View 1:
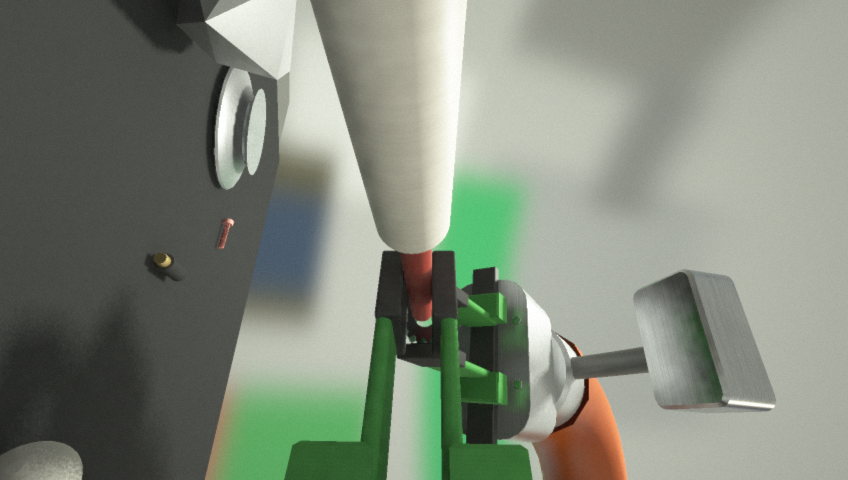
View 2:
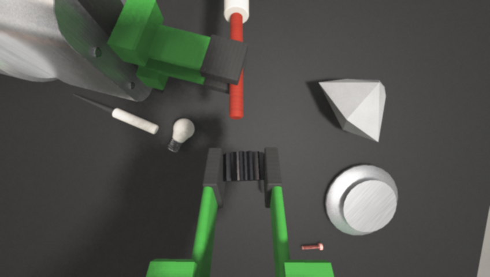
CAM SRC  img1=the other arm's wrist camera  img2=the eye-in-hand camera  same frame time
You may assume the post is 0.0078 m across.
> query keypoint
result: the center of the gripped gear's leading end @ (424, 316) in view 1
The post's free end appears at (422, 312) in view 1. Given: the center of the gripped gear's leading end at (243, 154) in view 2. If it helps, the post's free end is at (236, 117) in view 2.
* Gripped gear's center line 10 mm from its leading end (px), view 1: (425, 321)
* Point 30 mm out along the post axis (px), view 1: (424, 331)
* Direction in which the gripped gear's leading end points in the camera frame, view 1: [-0.04, -0.44, -0.90]
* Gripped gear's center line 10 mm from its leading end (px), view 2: (244, 173)
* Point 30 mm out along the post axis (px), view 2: (235, 173)
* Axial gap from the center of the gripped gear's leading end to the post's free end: 20.2 mm
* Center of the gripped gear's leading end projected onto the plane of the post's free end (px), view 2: (243, 117)
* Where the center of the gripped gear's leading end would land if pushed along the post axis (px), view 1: (423, 301)
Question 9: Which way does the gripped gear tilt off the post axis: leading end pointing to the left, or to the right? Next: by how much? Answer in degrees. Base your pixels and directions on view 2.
2° left
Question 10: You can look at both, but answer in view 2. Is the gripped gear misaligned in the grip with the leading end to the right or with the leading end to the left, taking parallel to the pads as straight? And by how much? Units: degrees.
2° left
